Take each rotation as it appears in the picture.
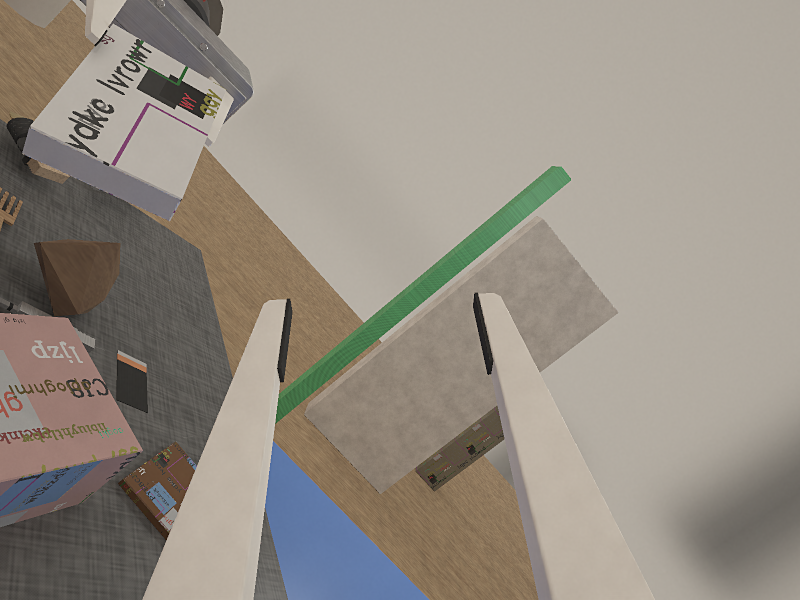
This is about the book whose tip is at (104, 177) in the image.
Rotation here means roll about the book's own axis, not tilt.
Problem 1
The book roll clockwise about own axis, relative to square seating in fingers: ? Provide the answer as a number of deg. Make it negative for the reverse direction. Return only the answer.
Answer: -18

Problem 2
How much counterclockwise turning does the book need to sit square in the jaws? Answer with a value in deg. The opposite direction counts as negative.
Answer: -18
